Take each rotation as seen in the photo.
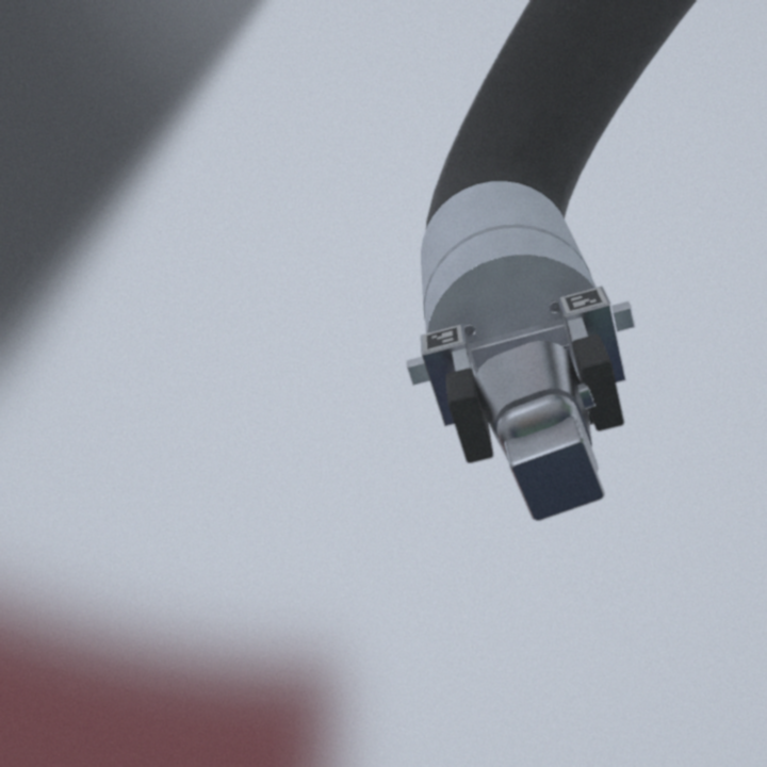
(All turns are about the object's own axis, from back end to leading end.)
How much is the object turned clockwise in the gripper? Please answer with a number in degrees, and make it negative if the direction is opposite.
-6
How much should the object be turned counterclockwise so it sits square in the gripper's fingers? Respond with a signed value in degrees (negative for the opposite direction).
-6
